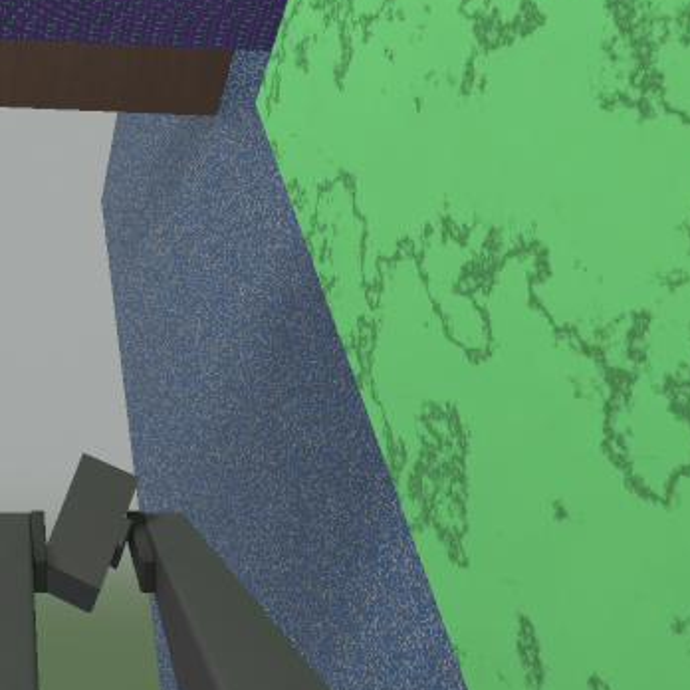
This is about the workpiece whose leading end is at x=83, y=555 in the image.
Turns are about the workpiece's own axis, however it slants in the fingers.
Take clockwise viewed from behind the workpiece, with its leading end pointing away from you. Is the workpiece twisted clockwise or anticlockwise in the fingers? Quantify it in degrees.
24° clockwise
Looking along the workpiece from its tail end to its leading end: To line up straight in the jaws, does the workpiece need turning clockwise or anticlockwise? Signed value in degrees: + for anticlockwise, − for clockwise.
24
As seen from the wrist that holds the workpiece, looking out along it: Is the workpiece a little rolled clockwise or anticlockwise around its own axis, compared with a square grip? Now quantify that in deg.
24° clockwise
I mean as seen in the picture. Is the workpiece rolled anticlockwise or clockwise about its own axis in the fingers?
Clockwise
